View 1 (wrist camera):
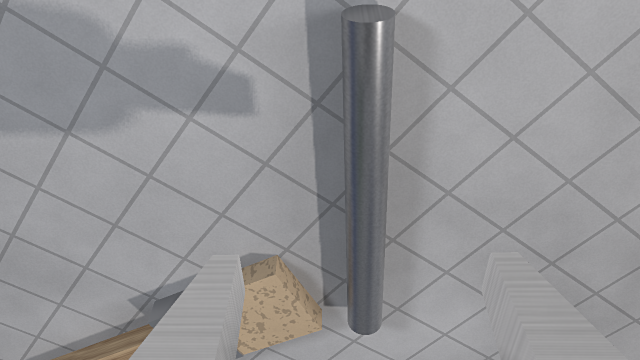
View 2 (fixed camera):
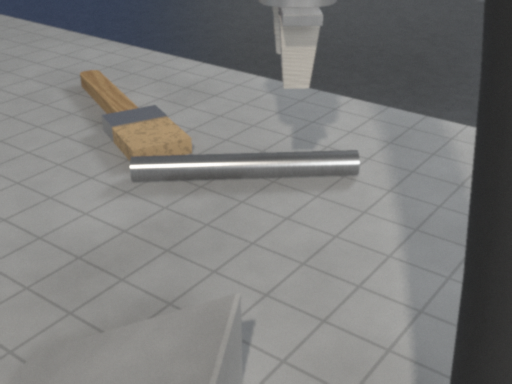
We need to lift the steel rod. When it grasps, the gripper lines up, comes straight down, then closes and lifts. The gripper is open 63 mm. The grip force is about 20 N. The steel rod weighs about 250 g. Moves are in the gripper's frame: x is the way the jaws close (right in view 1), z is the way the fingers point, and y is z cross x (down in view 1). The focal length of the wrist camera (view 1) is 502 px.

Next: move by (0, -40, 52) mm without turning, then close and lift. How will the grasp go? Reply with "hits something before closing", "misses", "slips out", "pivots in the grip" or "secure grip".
misses
